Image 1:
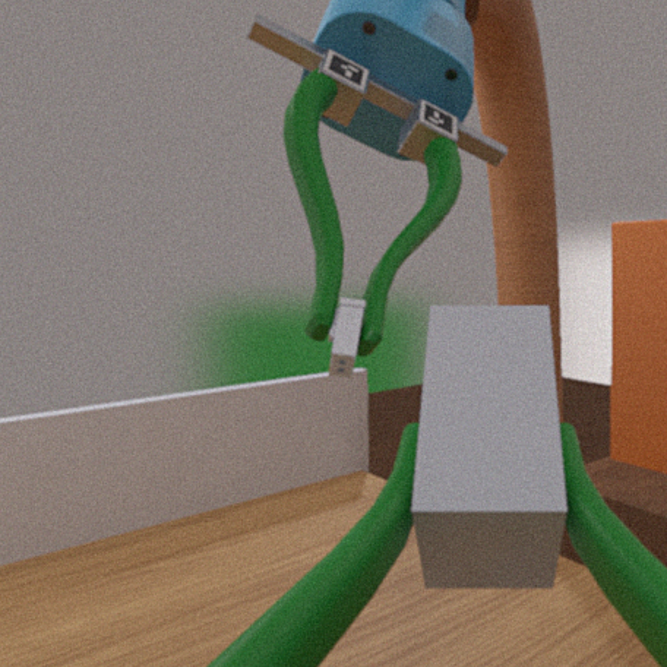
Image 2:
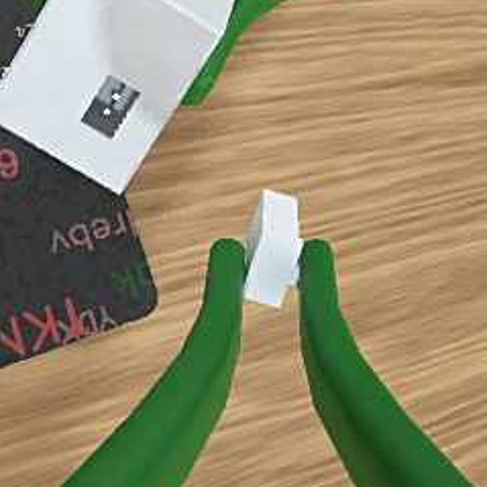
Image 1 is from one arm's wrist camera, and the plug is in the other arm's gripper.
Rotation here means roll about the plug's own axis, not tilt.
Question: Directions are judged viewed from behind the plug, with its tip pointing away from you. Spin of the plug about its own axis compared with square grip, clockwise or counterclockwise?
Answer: Clockwise

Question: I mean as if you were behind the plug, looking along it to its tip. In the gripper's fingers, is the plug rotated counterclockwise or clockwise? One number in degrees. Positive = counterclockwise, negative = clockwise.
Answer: -18

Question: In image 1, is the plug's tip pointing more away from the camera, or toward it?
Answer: Toward
